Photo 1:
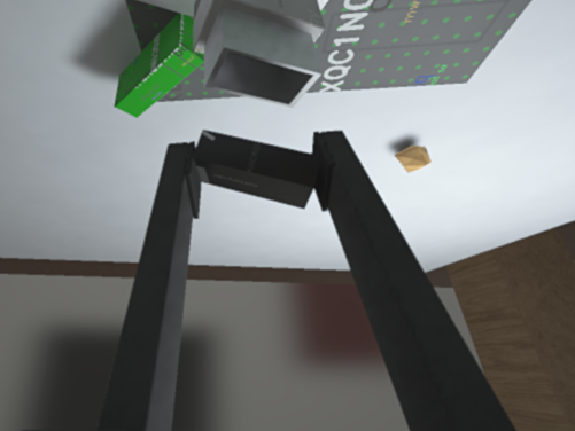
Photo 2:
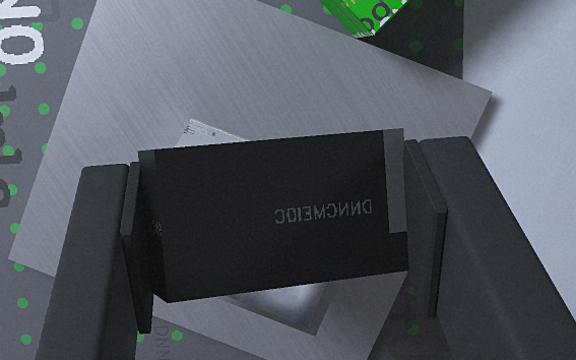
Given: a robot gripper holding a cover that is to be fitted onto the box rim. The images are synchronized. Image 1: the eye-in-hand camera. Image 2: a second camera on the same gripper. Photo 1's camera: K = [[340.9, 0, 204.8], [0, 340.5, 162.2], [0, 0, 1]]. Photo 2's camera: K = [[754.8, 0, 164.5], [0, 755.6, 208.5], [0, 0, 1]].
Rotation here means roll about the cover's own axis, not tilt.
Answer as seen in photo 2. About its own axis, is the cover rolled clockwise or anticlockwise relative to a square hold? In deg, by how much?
0°
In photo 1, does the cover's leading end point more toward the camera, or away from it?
Away
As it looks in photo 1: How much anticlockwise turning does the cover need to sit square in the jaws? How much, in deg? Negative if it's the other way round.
0
